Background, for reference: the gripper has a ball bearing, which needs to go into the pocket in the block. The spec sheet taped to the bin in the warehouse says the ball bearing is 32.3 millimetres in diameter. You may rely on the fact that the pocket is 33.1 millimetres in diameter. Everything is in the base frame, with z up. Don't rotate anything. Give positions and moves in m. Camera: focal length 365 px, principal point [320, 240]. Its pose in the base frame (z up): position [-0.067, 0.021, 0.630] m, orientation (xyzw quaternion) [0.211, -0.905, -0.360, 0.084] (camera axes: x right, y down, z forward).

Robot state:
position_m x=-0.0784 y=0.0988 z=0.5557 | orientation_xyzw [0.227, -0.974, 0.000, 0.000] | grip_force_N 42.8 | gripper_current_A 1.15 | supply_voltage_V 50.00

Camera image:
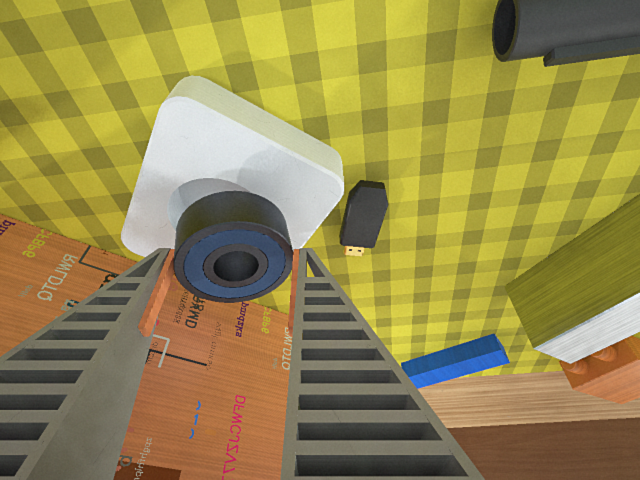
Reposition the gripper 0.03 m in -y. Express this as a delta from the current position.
x=0.0000 y=-0.0300 z=0.0000
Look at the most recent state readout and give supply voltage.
50.00 V
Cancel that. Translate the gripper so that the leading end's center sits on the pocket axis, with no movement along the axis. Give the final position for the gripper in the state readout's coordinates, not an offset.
x=-0.0734 y=0.1063 z=0.5557
